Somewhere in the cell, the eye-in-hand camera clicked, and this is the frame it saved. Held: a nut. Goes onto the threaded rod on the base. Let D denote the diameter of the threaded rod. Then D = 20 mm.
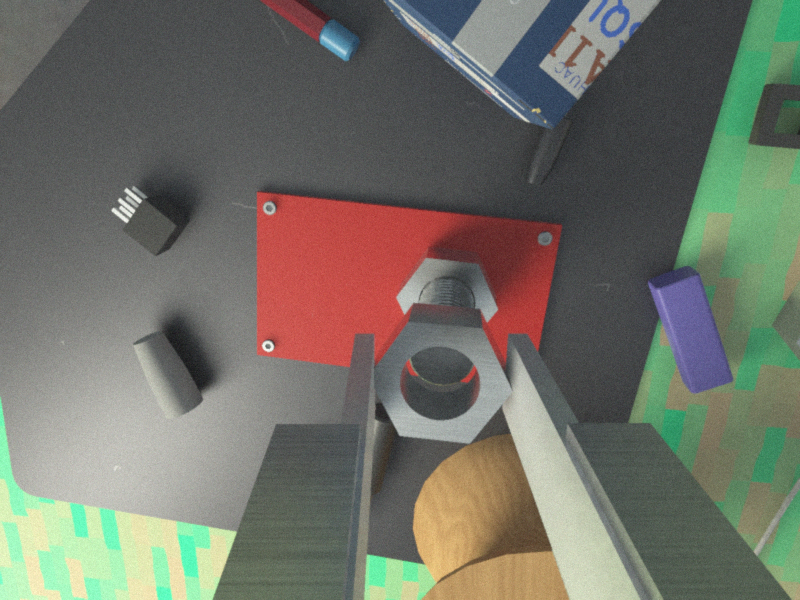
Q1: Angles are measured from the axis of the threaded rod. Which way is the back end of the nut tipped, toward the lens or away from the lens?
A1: Toward the lens
